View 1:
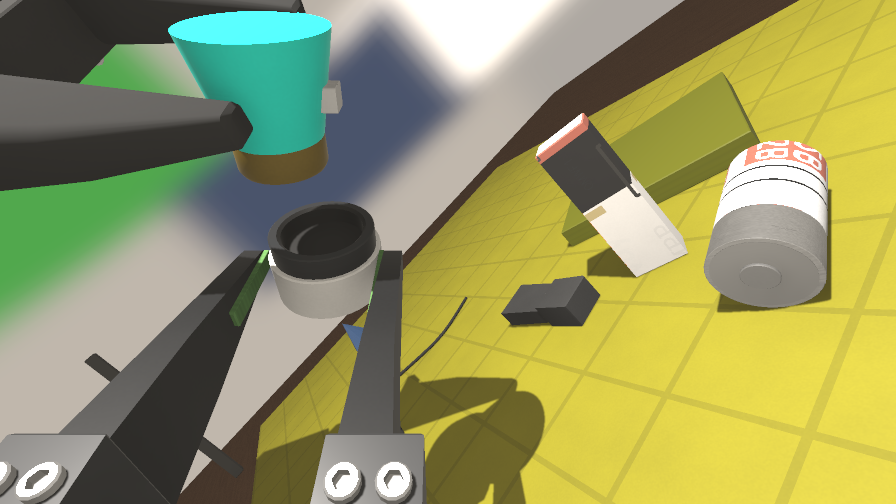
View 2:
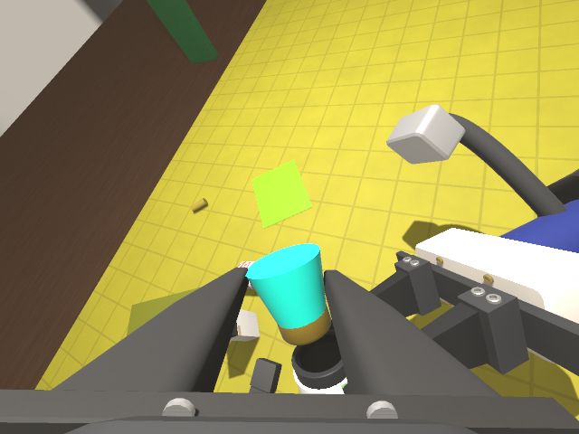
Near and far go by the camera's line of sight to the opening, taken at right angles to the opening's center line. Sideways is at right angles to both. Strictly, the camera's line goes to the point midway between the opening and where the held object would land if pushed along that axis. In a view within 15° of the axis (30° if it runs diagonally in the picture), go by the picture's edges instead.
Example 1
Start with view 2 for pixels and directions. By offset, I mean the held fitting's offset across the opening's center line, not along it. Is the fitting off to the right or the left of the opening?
It's off to the left.
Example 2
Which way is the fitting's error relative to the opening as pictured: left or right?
Left
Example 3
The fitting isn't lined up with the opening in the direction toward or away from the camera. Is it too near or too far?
Too near
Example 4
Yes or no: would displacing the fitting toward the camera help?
No
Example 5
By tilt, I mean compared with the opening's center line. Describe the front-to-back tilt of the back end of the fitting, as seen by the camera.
Leaning away from the camera
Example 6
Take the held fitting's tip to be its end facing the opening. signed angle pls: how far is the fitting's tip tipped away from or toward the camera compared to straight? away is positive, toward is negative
-2°
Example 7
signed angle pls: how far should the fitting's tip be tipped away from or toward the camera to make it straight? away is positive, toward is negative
+2°
